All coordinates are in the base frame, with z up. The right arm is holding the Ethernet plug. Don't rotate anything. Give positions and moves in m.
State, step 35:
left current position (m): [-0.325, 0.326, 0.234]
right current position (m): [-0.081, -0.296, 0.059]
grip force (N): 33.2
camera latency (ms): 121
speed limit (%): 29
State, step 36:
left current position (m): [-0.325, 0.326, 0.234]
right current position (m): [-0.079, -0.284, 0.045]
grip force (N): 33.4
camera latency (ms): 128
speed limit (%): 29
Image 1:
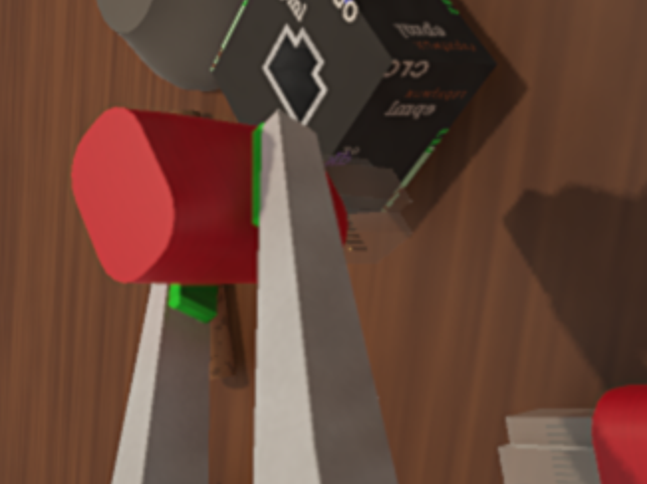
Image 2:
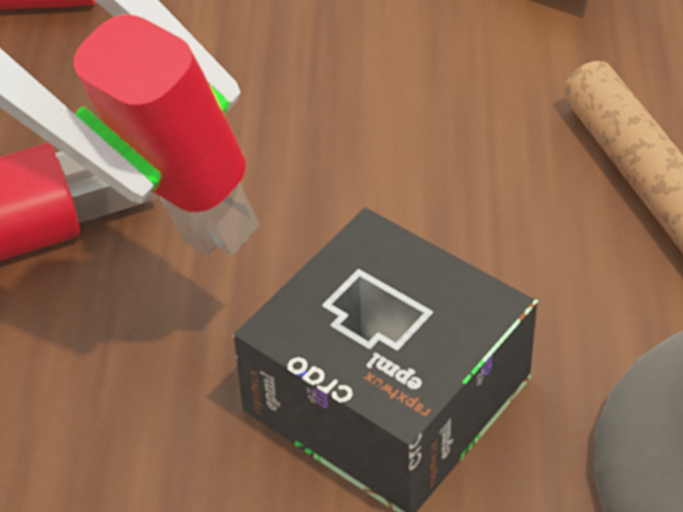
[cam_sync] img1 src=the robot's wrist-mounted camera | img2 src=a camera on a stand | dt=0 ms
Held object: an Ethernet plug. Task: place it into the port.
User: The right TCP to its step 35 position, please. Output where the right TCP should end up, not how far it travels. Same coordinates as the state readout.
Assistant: [-0.081, -0.296, 0.059]
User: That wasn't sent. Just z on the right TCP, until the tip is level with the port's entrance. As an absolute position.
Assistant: [-0.079, -0.284, 0.042]
